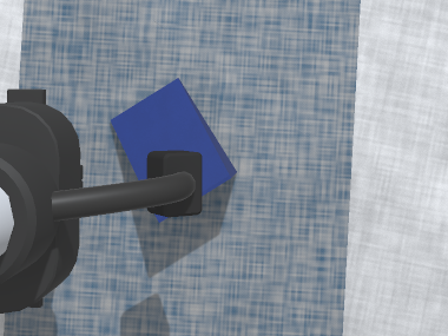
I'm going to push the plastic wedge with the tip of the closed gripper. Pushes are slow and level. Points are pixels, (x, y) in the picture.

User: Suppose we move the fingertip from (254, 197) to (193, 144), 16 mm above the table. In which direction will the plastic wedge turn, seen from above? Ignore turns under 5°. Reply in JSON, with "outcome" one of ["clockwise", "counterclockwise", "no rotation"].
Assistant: {"outcome": "counterclockwise"}
